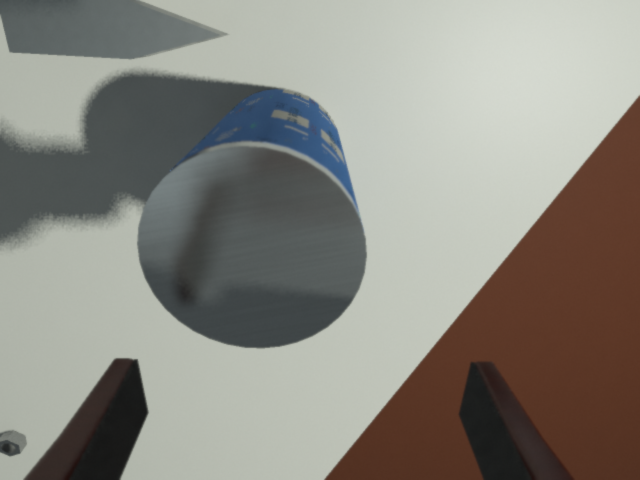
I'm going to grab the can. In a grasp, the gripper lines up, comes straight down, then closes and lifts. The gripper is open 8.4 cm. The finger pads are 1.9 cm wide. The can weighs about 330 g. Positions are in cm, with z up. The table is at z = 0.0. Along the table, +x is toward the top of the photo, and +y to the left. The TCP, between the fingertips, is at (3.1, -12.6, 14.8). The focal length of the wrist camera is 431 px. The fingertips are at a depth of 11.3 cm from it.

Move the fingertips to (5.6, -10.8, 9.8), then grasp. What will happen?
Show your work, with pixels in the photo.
Open fingertips: (129, 222) and (377, 227)
Their height above the table: 9.8 cm
Way in: clear.
The fingers overlap it by 2.4 cm from their tips.
Width at the pads: 6.6 cm
Once gripped, the pads press on it head-on.
Weight: about 330 g
Center of mass: (271, 189), 0.0 cm horizontally from the middle of where it's gripped
The pads can hold that.
Answer: It's held firmly, and lifts cleanly.
